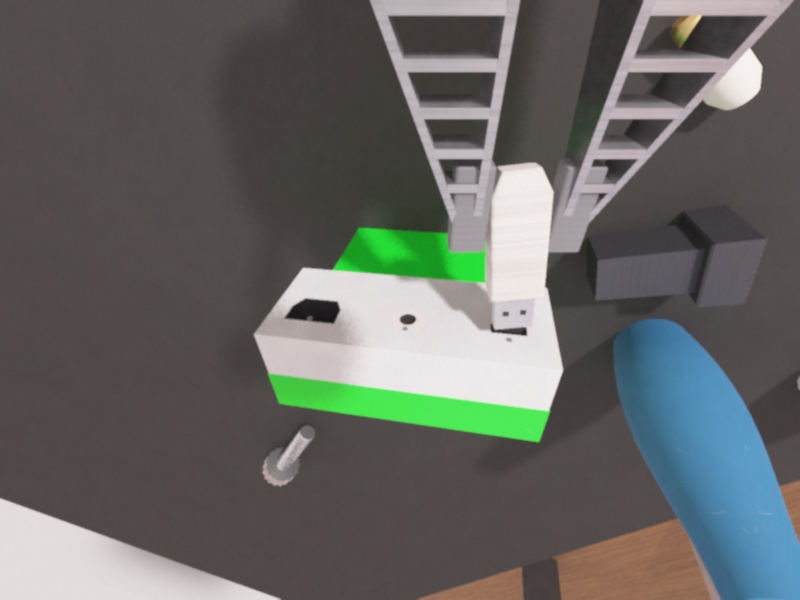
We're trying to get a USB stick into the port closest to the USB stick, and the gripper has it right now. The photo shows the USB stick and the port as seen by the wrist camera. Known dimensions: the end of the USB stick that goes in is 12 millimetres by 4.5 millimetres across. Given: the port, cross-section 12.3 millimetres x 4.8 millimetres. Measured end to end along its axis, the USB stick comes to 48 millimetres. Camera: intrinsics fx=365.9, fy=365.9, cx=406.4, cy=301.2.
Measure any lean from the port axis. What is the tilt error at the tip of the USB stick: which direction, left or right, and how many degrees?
Right, 7°
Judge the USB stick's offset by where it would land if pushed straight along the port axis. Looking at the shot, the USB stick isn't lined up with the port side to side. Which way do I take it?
Left
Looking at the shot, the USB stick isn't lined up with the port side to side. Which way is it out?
Right
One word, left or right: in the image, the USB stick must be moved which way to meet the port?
left
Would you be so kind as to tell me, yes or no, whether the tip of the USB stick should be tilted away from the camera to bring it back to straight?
Yes
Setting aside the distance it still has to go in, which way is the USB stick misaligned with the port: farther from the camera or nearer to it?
Nearer
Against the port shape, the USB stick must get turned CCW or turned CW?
CW
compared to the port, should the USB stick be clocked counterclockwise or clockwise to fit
clockwise
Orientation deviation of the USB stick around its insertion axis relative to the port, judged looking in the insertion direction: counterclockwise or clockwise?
counterclockwise
